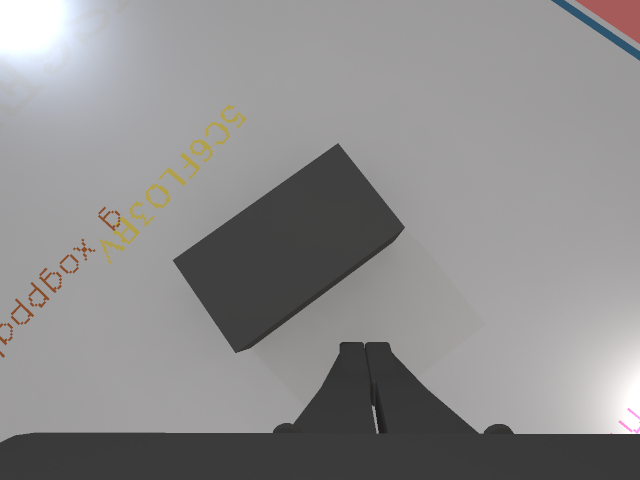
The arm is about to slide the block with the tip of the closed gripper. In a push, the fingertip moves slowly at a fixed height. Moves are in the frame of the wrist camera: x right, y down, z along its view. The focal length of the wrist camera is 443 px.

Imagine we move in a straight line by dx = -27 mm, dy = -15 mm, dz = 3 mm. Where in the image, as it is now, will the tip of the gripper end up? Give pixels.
(272, 299)

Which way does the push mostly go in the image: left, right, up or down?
left

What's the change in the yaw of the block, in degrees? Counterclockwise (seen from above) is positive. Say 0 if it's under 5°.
-23
